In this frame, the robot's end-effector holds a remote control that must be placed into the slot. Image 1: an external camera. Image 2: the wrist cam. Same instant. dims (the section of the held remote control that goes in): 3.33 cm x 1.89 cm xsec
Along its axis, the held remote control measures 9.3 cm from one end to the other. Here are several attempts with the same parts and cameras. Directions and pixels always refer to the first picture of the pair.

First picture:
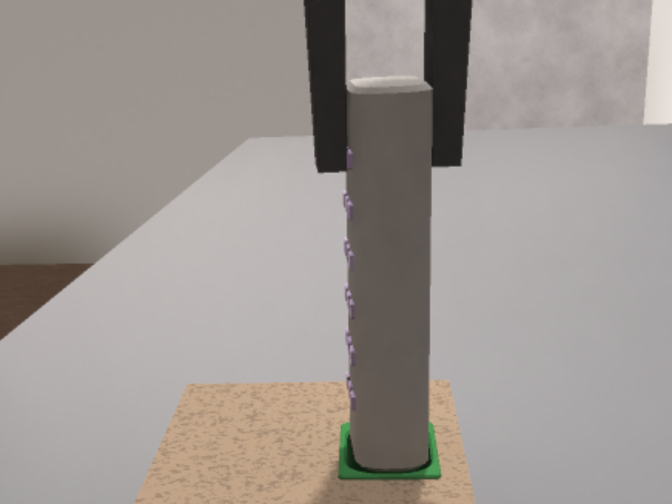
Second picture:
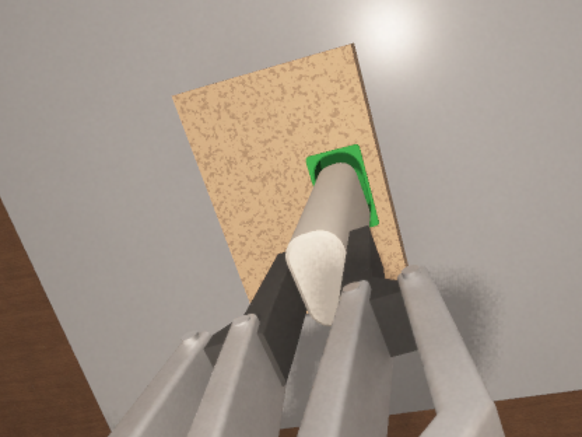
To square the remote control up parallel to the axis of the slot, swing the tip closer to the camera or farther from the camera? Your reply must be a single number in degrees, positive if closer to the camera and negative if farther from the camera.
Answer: 0

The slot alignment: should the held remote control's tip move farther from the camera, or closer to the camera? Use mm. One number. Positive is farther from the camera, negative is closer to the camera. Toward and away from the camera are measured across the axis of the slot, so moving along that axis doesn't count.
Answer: 2.4

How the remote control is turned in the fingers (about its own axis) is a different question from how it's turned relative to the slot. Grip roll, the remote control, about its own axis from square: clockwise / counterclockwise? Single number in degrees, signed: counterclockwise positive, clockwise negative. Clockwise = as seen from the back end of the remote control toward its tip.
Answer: 0

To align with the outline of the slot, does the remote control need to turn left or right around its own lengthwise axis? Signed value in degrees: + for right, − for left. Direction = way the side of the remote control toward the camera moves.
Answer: -5

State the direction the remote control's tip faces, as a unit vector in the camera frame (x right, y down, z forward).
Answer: [0.05, 0.93, 0.37]

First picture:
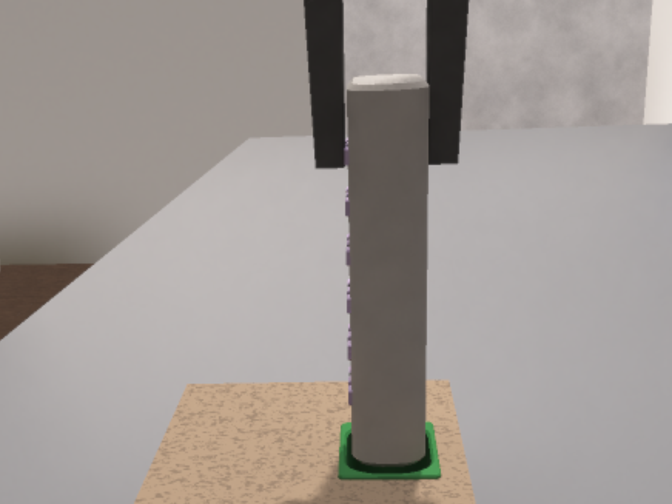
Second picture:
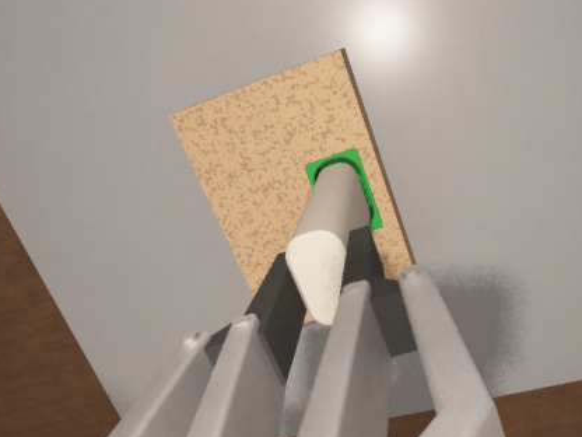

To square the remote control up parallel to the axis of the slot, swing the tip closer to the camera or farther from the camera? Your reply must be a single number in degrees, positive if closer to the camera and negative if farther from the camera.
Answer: 0

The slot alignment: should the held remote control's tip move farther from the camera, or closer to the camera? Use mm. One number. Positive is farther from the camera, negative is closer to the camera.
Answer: 0.0

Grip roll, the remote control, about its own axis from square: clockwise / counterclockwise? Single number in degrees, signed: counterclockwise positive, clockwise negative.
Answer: 0

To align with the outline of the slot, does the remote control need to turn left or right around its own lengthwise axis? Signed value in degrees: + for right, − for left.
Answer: 0

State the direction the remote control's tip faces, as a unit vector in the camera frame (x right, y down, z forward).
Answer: [0.05, 0.93, 0.37]

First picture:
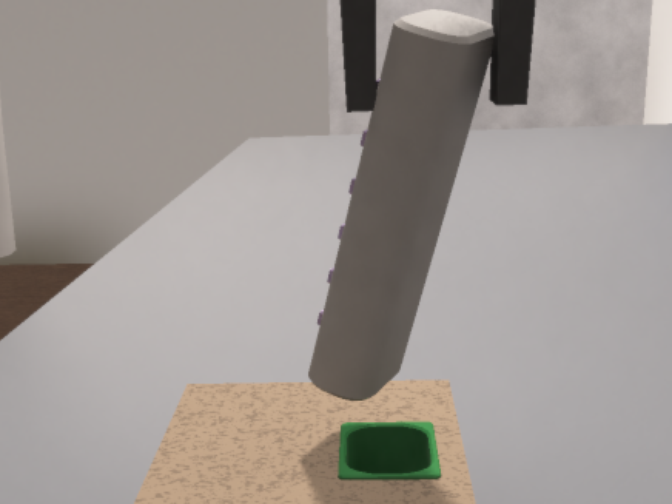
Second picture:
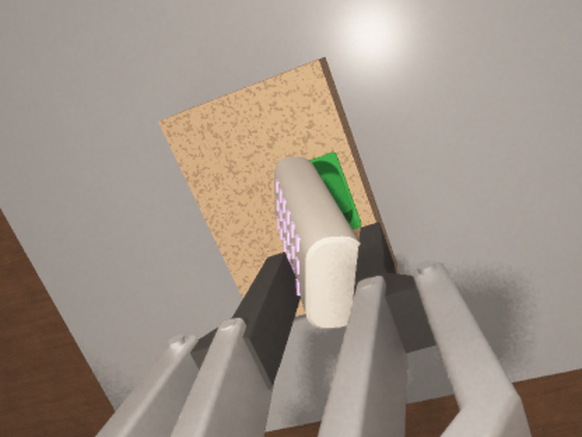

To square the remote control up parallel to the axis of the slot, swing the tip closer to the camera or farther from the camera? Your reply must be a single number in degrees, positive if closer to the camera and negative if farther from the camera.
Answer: 9

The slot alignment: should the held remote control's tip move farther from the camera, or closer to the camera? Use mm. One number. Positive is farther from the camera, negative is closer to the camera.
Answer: -11.8

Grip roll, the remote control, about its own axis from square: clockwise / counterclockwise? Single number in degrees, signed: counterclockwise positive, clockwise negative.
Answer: -23

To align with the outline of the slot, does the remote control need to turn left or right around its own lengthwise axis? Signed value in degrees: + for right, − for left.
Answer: 21

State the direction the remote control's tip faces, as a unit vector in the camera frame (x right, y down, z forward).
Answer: [-0.18, 0.84, 0.52]

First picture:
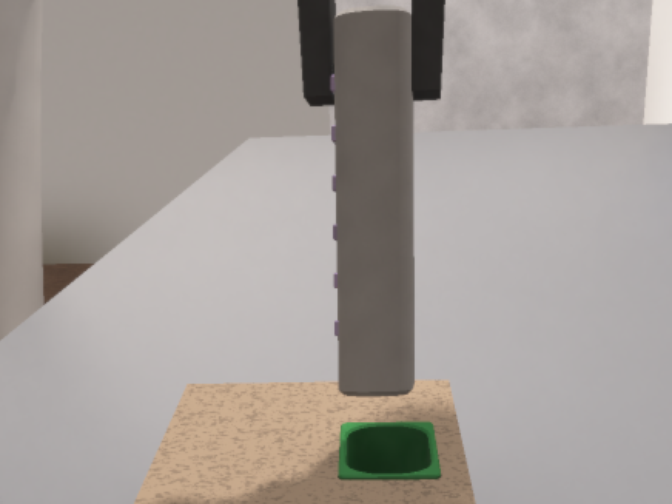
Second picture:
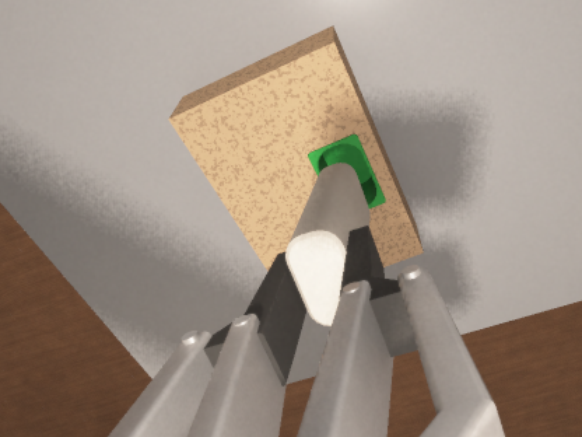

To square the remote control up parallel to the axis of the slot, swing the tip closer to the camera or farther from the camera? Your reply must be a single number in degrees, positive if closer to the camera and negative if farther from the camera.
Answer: -13

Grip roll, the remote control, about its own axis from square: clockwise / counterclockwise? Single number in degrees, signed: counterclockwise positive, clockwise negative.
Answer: 0

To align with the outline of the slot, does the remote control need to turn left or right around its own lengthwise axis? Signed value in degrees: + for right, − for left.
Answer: 4

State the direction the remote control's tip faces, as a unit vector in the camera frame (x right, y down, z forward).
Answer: [0.03, 0.99, 0.15]

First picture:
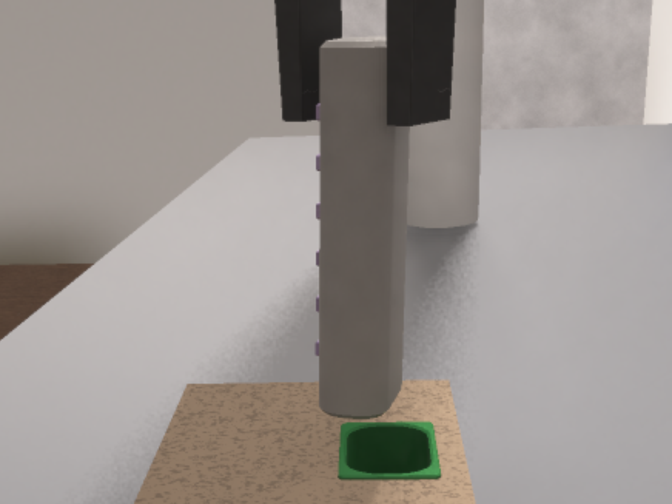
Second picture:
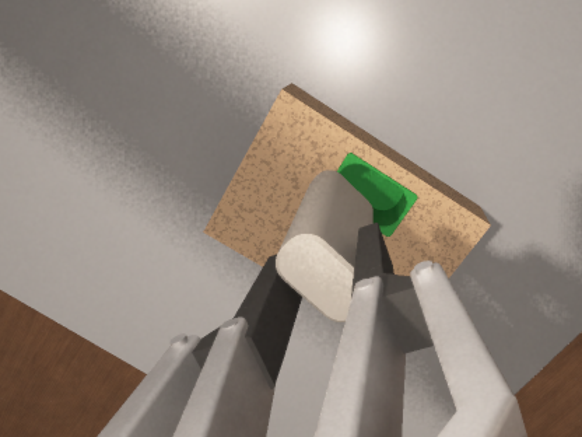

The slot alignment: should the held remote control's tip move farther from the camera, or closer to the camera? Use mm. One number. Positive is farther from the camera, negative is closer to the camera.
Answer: -11.5

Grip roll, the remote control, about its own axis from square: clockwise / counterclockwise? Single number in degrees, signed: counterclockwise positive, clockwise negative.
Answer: 26

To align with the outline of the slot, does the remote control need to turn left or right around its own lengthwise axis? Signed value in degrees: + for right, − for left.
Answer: 12

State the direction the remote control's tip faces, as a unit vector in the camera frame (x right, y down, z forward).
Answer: [0.02, 0.93, 0.37]
